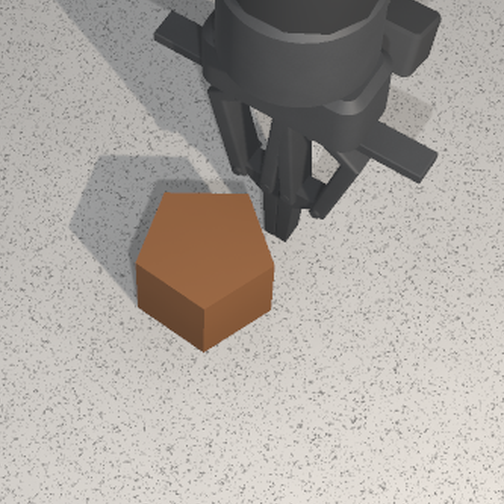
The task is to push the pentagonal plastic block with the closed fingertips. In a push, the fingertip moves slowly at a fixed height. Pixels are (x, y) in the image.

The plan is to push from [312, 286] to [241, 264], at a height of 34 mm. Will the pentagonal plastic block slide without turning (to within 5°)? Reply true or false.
true
